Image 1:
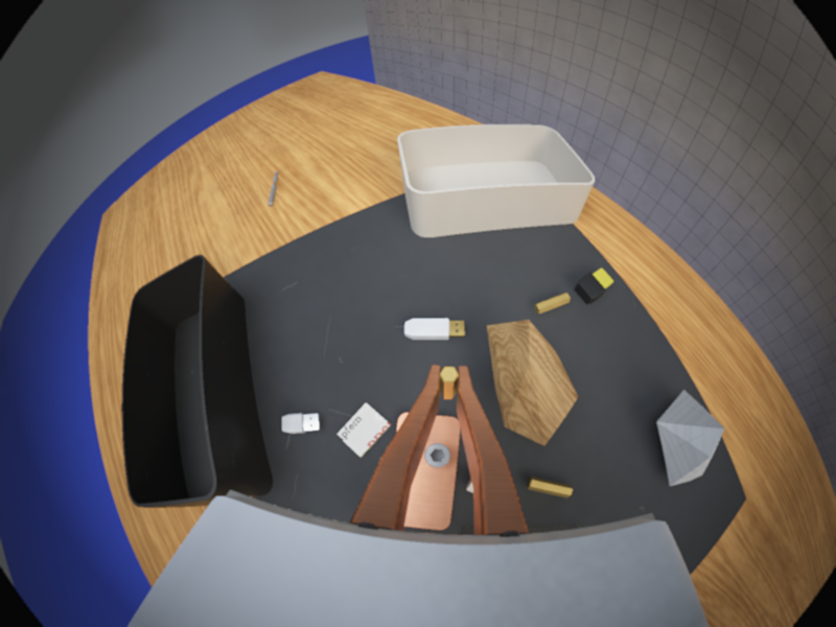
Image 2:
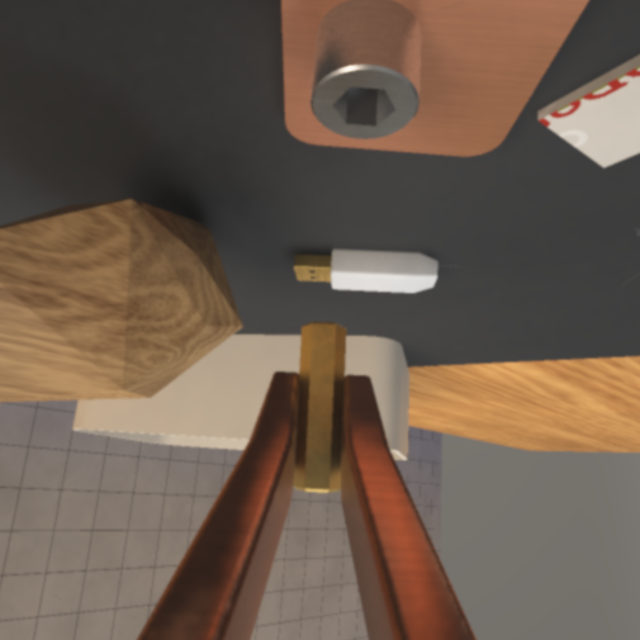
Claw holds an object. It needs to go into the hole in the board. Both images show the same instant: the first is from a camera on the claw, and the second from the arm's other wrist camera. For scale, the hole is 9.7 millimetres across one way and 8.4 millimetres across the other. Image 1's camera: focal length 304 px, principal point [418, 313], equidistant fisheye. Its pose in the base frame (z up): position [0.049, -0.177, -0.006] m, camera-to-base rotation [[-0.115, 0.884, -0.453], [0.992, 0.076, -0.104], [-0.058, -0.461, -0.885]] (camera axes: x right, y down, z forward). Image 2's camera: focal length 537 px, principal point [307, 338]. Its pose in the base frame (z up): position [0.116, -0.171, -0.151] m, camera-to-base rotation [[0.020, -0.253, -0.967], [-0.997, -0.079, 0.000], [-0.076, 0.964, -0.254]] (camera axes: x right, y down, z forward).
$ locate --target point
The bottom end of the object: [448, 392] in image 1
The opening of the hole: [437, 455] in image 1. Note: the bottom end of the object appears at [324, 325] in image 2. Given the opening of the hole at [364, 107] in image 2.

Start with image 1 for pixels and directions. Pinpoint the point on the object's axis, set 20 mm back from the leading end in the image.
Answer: [448, 382]
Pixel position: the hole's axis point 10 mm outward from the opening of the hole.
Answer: [437, 455]
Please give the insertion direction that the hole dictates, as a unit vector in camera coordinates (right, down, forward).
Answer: [0.06, 0.46, 0.89]
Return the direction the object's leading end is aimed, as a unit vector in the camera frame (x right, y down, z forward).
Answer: [0.08, 0.52, 0.85]
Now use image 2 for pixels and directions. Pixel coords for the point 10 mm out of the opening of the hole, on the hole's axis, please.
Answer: [360, 165]
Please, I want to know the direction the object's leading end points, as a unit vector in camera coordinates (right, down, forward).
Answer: [0.05, -0.98, 0.20]
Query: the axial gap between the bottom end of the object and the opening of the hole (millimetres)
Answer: 24
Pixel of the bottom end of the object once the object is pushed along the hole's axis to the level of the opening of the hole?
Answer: [331, 219]
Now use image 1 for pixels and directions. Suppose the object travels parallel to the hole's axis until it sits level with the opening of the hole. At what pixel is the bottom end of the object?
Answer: [446, 400]
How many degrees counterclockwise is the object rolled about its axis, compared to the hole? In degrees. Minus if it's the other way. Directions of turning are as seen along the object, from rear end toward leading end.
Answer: +2
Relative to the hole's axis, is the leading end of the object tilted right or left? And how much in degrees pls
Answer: 1° right
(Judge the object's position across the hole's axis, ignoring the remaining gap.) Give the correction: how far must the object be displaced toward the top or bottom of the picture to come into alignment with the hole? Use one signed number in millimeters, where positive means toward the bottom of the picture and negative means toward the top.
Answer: +36 mm
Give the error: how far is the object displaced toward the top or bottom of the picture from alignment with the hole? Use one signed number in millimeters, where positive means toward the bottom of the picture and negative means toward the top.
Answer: -36 mm
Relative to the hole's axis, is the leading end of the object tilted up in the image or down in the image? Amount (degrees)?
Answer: 4° down
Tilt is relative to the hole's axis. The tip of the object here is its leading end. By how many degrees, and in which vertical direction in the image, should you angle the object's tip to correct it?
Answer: 4° up
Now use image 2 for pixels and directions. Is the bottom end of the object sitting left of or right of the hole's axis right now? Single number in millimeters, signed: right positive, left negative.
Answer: -4
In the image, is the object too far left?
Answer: Yes
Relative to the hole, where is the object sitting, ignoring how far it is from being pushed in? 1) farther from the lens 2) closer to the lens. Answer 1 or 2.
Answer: 1
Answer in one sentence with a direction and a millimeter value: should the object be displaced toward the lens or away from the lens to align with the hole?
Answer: It should be displaced 37 mm toward the lens.
